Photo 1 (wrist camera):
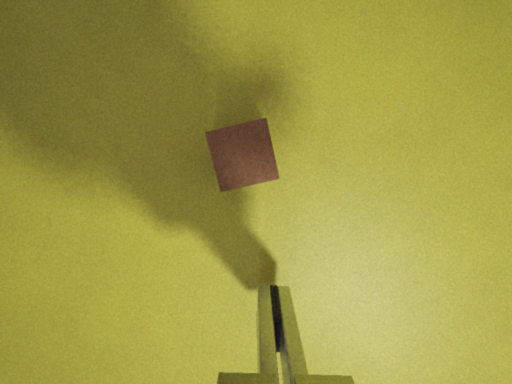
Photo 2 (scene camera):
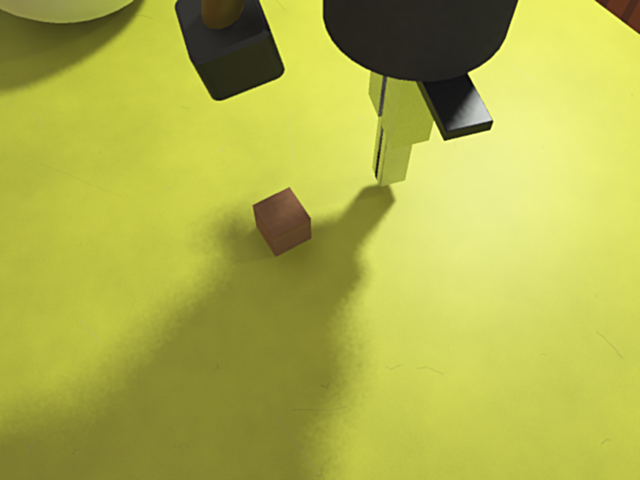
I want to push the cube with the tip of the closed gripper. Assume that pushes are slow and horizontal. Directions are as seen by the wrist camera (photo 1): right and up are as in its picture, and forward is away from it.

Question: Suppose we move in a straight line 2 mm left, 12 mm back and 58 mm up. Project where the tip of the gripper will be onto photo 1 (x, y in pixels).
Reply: [270, 168]

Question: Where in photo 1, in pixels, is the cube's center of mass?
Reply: [244, 153]

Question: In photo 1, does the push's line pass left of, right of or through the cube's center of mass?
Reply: Right of it

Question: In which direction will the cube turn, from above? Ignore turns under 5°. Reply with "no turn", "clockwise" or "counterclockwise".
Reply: counterclockwise
